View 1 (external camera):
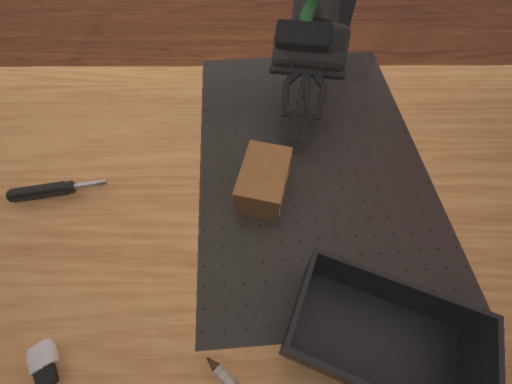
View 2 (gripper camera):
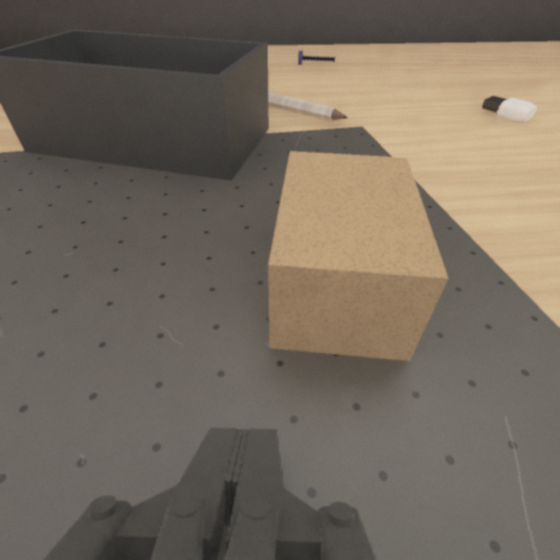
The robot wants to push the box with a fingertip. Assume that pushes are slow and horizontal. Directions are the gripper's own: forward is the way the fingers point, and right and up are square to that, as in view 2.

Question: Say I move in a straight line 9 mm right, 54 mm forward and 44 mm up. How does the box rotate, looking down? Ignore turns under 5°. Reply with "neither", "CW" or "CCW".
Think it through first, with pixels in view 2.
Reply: The push goes from [243, 447] to [281, 276].
In view 2, it goes mostly up.
The center of mass is at [343, 245]. Projected to the push's height, it's at [339, 272].
The push's line passes left of the center of mass.
Pushing up, left of the center of mass, turns it clockwise.
Answer: CW
